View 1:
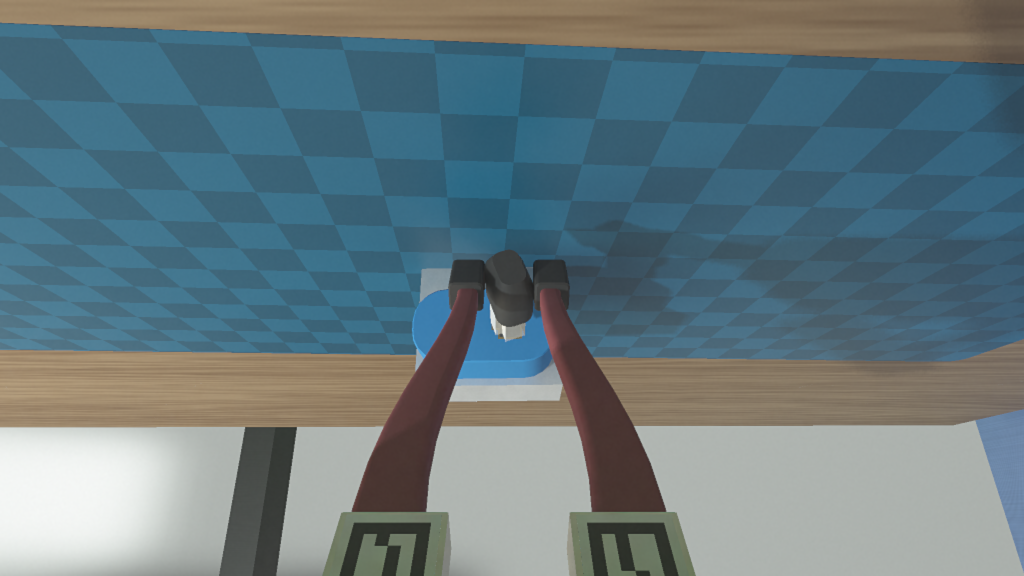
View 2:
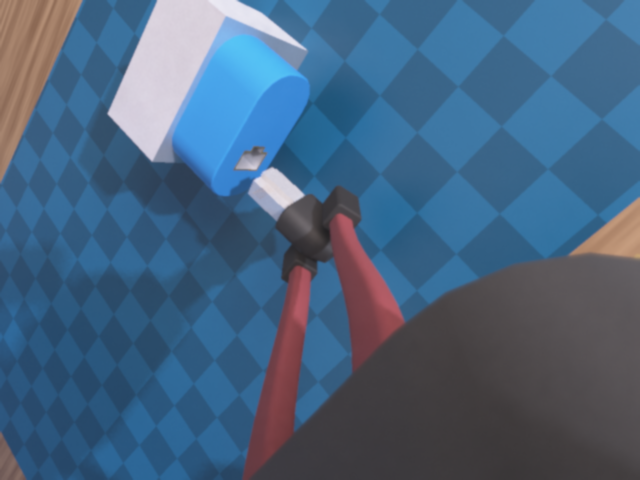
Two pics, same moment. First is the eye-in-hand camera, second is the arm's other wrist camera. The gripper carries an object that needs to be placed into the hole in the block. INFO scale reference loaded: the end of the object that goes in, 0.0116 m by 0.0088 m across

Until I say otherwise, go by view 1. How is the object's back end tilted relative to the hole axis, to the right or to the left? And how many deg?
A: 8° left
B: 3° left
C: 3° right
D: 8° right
C
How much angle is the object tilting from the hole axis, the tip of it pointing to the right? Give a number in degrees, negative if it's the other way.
-3
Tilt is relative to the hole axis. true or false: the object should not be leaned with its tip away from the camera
false
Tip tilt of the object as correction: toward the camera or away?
As correction, the tip should be tilted 7° away from the camera.
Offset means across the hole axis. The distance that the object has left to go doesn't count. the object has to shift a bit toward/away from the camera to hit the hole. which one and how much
away, 5.0 mm
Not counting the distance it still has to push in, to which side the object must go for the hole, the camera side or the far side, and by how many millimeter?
To the far side, 5.0 mm.
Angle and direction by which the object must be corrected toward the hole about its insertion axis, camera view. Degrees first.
20° clockwise
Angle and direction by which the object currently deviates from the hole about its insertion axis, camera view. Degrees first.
20° counterclockwise
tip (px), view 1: (509, 323)
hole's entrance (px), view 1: (509, 320)
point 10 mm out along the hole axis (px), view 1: (508, 310)
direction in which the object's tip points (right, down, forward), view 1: [0.00, 0.50, 0.86]
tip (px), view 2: (262, 180)
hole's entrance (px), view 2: (250, 161)
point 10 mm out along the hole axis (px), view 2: (268, 178)
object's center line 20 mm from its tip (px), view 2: (303, 220)
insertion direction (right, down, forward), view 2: [-0.68, -0.67, 0.31]
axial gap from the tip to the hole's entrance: 11.0 mm
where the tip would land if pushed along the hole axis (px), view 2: (241, 160)
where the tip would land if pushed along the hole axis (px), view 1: (510, 334)
